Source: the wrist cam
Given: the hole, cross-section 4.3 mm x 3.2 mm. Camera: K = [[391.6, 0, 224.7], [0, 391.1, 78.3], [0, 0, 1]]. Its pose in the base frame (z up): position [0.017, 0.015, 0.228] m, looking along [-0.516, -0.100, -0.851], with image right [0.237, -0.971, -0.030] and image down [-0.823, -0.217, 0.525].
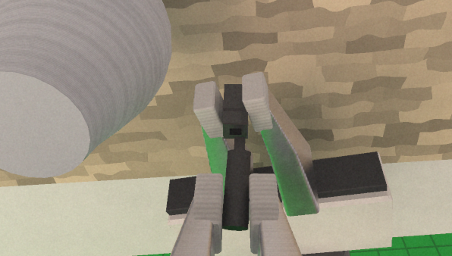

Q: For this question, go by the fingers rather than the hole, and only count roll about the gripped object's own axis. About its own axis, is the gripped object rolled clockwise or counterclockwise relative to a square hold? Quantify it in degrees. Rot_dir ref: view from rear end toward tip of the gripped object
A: Unclear from this view: somewhere between 27° clockwise and 5° counterclockwise. I'd look again from closer, or from another side.

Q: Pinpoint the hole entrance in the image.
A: [235, 131]

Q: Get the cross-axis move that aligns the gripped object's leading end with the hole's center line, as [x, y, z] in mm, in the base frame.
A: [0.8, 1.9, 0.1]

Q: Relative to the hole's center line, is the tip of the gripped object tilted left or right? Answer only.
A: right

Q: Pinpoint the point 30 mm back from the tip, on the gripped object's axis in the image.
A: [235, 219]

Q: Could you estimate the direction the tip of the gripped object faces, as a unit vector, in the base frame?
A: [0.21, 0.01, -0.98]

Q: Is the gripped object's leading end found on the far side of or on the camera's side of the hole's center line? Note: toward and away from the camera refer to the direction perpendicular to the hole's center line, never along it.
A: far side

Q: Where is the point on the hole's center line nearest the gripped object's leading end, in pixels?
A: [235, 136]

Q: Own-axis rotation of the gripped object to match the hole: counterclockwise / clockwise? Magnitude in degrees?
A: Unclear from this view: somewhere between 23° clockwise and 9° counterclockwise. I'd look again from closer, or from another side.

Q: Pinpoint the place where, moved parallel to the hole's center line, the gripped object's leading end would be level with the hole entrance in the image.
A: [239, 134]

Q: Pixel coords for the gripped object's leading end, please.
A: [240, 139]

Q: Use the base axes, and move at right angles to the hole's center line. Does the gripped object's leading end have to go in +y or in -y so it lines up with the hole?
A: +y

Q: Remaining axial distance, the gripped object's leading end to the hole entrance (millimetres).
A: 2.5 mm

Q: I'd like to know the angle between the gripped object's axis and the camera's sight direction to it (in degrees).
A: 53°

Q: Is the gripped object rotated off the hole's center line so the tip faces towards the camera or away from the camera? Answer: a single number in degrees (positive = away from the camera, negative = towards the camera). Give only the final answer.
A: -6

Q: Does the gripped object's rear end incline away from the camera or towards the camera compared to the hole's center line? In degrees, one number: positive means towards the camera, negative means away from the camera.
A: -6

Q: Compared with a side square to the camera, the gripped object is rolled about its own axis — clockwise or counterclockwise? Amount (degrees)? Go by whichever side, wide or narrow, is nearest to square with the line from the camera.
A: Can't tell exactly from this view: somewhere between 8° clockwise and 24° counterclockwise. A closer look or another angle would help.

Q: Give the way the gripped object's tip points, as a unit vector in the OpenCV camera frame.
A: [0.07, -0.69, 0.72]
